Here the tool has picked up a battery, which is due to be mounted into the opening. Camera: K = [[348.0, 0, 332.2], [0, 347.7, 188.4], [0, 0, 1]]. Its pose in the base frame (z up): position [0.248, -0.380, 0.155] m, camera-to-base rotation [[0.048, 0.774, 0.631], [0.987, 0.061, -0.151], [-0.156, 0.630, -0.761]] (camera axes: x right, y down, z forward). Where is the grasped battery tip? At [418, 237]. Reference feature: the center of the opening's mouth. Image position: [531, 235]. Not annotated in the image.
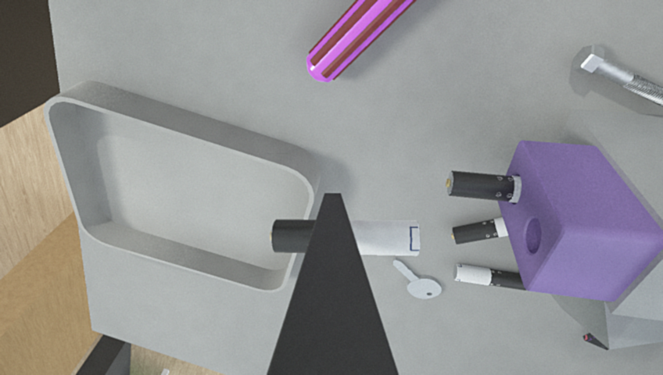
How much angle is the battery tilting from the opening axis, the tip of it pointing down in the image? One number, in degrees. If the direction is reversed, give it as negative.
-6
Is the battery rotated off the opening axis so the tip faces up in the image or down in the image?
up
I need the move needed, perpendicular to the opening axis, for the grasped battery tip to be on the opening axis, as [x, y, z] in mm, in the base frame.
[10.8, -0.5, -17.5]
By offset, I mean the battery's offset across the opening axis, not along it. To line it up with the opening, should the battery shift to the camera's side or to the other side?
the other side
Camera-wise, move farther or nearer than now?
Farther
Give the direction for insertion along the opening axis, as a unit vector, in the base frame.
[0.05, 1.00, 0.00]
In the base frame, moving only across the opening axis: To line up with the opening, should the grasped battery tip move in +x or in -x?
+x
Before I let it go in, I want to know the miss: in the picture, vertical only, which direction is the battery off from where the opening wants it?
Down
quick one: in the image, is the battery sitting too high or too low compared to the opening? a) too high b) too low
b
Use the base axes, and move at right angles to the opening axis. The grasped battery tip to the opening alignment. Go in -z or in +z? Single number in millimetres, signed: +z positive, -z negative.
-17.5
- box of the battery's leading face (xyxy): [415, 221, 420, 255]
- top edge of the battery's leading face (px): [417, 221]
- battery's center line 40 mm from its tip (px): [287, 235]
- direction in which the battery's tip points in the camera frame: [0.99, 0.00, -0.11]
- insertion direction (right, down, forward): [0.99, 0.10, -0.12]
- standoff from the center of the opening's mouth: 40.7 mm
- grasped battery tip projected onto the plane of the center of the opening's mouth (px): [562, 254]
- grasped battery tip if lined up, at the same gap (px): [411, 222]
